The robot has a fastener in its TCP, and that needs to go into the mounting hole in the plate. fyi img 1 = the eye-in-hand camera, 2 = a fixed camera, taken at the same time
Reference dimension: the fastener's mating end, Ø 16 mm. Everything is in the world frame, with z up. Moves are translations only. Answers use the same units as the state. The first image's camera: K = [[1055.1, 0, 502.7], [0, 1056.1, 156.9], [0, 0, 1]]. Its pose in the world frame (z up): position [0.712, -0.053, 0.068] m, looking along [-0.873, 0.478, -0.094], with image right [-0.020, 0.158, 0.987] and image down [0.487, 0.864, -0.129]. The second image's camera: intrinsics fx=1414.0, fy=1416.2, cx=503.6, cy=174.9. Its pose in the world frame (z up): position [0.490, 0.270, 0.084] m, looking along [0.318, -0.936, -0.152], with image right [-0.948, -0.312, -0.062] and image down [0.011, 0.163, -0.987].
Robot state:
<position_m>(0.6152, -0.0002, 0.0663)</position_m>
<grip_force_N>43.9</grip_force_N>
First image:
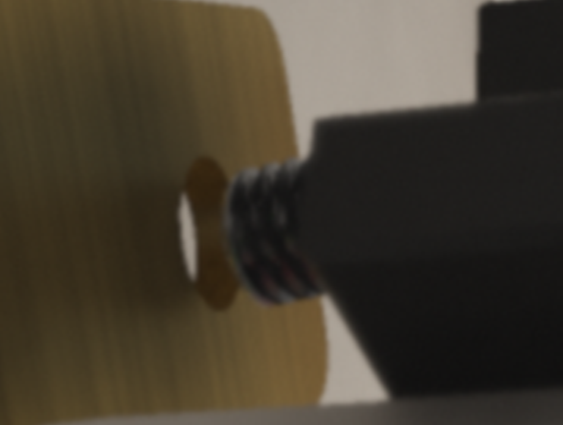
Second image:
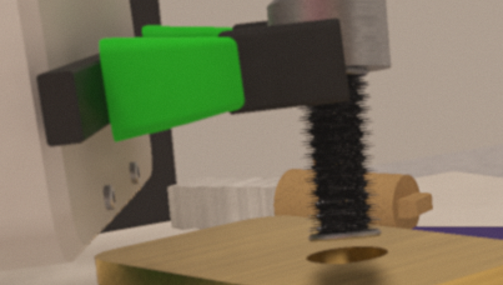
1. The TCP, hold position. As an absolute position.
(0.6152, -0.0002, 0.0663)
